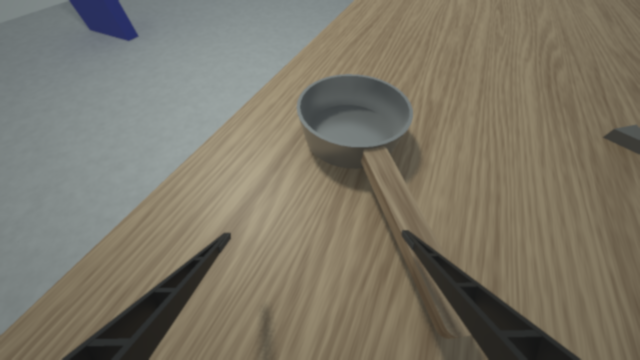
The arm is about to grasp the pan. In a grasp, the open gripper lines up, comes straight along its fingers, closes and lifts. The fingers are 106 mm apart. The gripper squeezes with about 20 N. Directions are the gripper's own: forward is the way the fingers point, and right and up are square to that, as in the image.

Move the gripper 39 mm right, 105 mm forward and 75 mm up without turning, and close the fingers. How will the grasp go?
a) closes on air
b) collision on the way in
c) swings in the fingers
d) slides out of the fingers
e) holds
a

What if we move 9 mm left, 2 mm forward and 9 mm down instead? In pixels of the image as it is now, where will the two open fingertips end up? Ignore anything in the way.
(218, 246) and (384, 243)

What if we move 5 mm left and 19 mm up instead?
(219, 206) and (396, 204)

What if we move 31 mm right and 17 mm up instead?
(279, 209) and (453, 207)

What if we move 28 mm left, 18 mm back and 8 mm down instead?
(169, 264) and (361, 261)

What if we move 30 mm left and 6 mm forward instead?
(186, 231) and (351, 229)

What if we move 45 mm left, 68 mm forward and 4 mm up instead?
(206, 196) and (324, 194)

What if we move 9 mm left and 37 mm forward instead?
(235, 213) and (372, 211)
